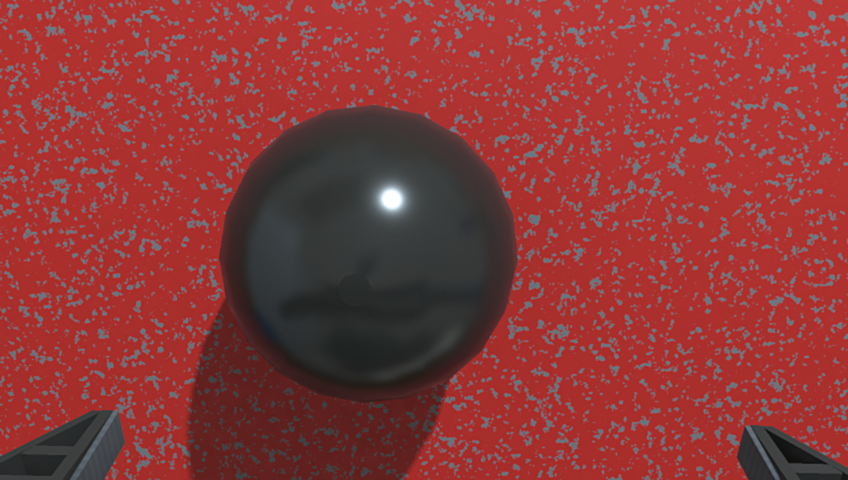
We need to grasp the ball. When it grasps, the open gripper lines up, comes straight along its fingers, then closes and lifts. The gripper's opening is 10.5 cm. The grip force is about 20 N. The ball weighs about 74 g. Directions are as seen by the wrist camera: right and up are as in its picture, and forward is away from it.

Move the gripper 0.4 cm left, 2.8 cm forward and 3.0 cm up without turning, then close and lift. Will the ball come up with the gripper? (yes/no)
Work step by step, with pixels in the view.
Open fingertips: (159, 247) and (662, 257)
Their height above the table: 3.4 cm
Way in: clear.
The fingers overlap it by 2.8 cm from their tips.
Width at the pads: 6.1 cm
Once gripped, the pads press on it about 10° from head-on.
Weight: about 74 g
Center of mass: (370, 253)
The pads can hold that.
Answer: yes
